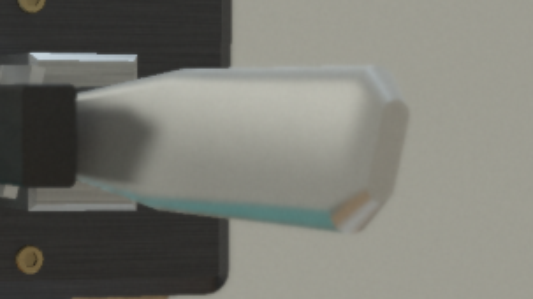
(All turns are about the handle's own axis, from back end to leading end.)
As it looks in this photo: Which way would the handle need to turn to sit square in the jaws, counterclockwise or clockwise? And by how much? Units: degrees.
Counterclockwise, 13°
